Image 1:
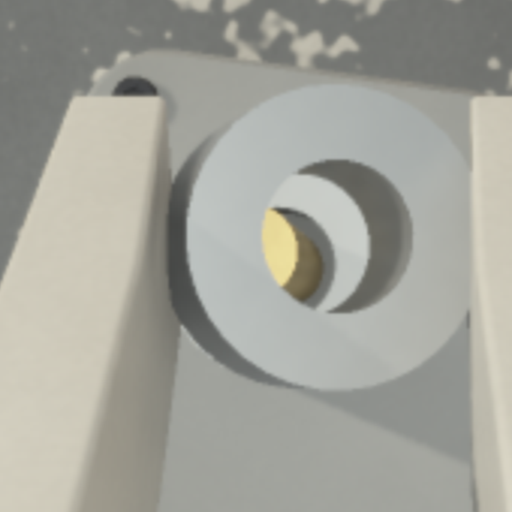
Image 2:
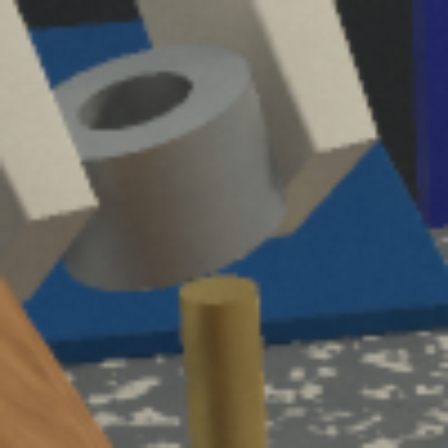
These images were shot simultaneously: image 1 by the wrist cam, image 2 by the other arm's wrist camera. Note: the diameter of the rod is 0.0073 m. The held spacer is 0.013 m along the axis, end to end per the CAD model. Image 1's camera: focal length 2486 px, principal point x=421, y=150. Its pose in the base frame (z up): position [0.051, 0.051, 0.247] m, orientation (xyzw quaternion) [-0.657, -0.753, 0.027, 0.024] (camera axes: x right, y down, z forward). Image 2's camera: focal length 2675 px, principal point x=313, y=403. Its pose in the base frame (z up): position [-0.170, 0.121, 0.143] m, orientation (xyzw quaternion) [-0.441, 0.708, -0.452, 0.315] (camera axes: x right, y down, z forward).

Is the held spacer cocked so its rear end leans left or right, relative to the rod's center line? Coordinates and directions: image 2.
left
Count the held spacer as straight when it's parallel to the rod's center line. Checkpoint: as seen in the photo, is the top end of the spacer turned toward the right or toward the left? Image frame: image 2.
left
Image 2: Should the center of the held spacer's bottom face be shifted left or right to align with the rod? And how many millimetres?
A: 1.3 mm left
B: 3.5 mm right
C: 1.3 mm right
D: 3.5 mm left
B
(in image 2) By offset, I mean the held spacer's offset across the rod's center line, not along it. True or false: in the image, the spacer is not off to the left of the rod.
False
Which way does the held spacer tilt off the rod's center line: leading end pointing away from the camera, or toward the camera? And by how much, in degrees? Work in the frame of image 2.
away, 8°
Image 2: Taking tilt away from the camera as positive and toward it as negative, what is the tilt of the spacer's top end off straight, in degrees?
-8°
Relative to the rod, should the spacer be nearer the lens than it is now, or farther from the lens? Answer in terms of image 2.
Farther
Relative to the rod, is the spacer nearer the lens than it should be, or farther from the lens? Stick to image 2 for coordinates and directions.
Nearer
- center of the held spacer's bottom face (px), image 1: x=299, y=245
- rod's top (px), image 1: x=249, y=251
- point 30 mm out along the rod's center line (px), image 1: x=217, y=237
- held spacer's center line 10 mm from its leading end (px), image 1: x=327, y=238
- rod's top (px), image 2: x=218, y=289
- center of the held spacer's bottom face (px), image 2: x=175, y=231
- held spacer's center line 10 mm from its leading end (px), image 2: x=145, y=135
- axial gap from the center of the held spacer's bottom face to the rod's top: 6.7 mm
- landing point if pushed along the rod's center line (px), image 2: x=180, y=300
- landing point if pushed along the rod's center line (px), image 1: x=303, y=248
